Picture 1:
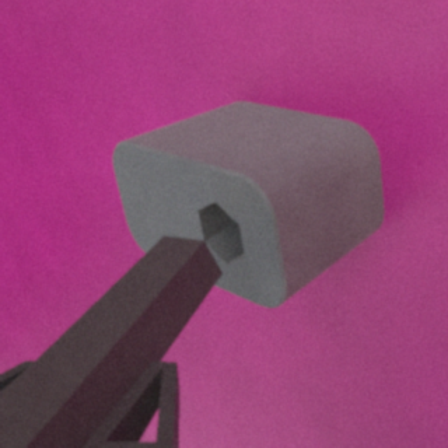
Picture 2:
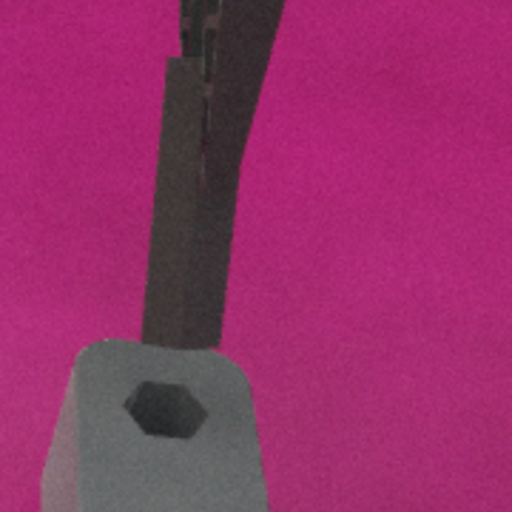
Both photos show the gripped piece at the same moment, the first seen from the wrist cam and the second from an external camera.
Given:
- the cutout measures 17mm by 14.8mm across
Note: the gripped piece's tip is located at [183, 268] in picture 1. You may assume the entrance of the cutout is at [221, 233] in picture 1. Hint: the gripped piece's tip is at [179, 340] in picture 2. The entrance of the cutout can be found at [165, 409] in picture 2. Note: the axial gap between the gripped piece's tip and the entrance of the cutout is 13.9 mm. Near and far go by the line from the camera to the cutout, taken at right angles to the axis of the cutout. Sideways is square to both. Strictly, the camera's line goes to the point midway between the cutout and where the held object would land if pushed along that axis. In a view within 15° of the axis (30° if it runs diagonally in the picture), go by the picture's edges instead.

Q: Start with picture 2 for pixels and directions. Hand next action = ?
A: Swing the gripped piece's back end 14 deg right and 29 deg towards the camera, pivoting on its leading end. Twist it 21 deg clockwise, as seen from its back end. Shift the gripped piece 2.1 mm right and 5.1 mm towards the camera. Then guide it straight in.
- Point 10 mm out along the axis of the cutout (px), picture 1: [183, 254]
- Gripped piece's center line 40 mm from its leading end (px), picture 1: [59, 414]
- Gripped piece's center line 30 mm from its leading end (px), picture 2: [195, 184]
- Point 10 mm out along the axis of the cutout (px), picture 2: [178, 375]
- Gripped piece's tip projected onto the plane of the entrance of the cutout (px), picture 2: [161, 389]
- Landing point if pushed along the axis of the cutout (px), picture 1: [236, 237]
